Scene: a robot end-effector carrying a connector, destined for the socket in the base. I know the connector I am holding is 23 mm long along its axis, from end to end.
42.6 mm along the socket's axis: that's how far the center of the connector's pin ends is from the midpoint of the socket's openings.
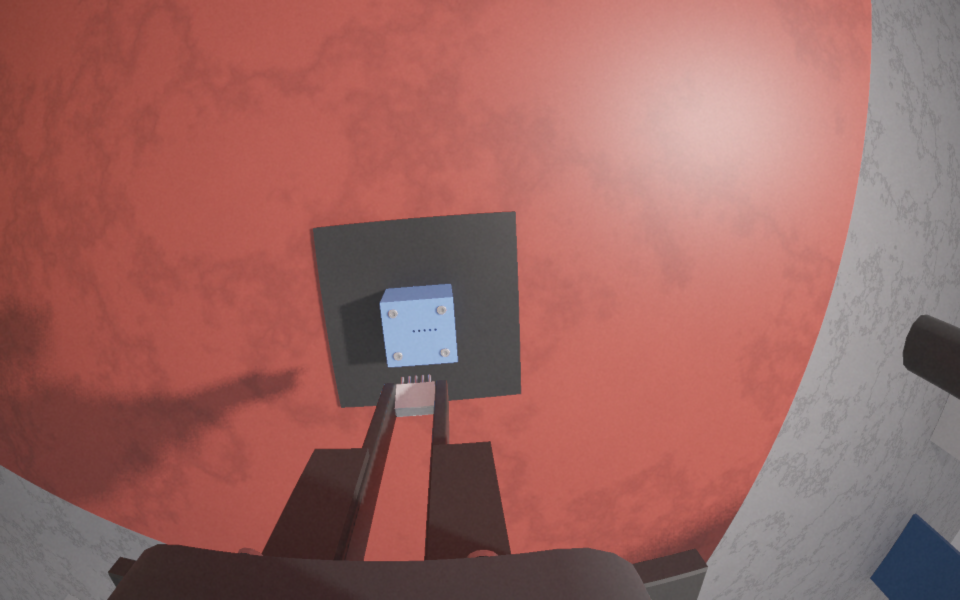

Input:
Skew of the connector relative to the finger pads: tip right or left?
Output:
left

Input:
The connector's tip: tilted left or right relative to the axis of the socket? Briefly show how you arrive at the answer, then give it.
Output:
Tip at [416, 376]
20 mm back along its center line: [415, 406]
If it were straight, that would be at [413, 401]
The difference has a component of 2.5 px right
At about 2.98 px/mm, that's 2.5 / 2.98 = 0.8 mm
Its tail end leans asin(0.8 / 20) = 2° that way, so its tip points left
Answer: left

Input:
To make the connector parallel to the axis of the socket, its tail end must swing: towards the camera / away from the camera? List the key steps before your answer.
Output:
If it were straight, the connector would be seen about 25° from end-on
It's seen about 30° from end-on
Its tail end leans 30 - 25 = 5° away from the camera, so its tip points towards the camera
Answer: towards

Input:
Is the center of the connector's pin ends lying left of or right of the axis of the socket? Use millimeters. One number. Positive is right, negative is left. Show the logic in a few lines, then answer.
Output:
Tip at [416, 376], socket at [424, 330]
Gap along the axis ≈ 42.6 mm
Pushed straight in, it lands at [419, 338]
Its miss has a component of 3.9 px left
Scale that way ≈ 2.16 px/mm
Offset = 3.9 / 2.16 = 1.8 mm
Answer: -1.8

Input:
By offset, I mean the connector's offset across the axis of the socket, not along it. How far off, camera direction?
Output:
3.8 mm too far from the camera.

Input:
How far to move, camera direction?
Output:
3.8 mm toward the camera.

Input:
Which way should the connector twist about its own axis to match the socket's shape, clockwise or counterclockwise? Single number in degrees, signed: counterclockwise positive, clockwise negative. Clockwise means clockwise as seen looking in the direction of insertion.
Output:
0

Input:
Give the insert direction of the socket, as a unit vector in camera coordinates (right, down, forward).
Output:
[-0.09, -0.28, 0.96]

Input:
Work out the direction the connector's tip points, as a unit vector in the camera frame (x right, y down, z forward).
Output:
[-0.12, -0.36, 0.93]
